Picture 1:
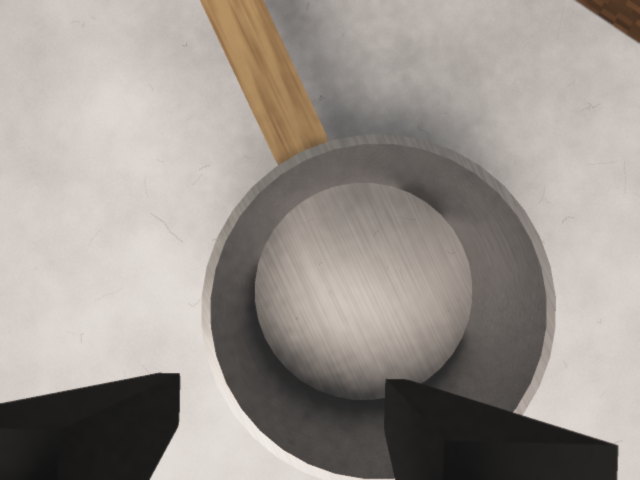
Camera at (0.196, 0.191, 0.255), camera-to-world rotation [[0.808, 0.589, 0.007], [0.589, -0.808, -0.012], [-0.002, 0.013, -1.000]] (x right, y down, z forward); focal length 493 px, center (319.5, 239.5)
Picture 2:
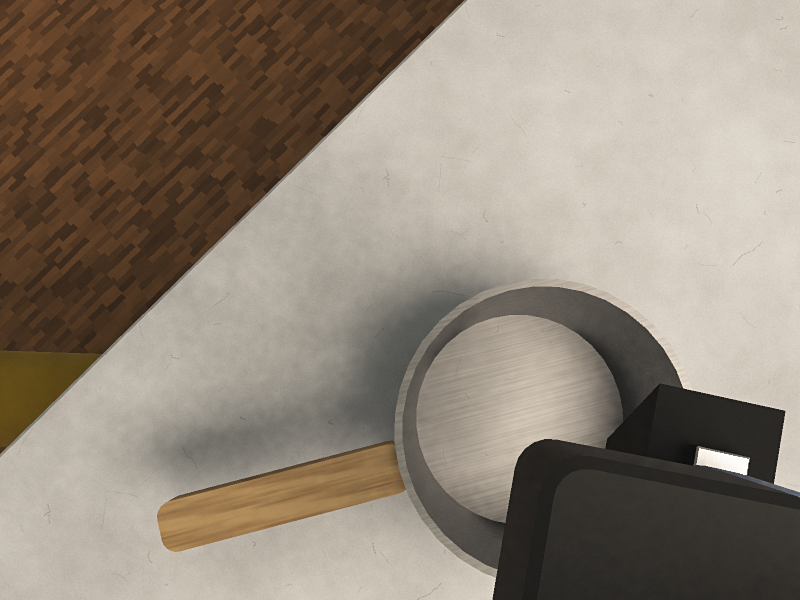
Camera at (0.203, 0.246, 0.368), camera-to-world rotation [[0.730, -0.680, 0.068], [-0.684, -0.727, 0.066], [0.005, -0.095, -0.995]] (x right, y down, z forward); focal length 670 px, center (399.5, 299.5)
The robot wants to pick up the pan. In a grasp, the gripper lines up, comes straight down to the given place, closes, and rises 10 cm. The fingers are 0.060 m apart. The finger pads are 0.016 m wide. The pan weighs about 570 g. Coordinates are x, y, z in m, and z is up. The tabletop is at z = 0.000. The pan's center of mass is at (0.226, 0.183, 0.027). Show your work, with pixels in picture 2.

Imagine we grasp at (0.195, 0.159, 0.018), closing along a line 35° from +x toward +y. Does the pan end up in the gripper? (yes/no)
Open fingertips: (488, 558) and (511, 441)
Their height above the table: 0.018 m
Way in: clear.
The fingers overlap it by 0.052 m from their tips.
Width at the pads: 0.011 m
Once gripped, the pads press on it about 5° from head-on.
Weight: about 570 g
Center of mass: (516, 425), 0.059 m horizontally from the middle of where it's gripped
The pads can hold that.
Answer: yes
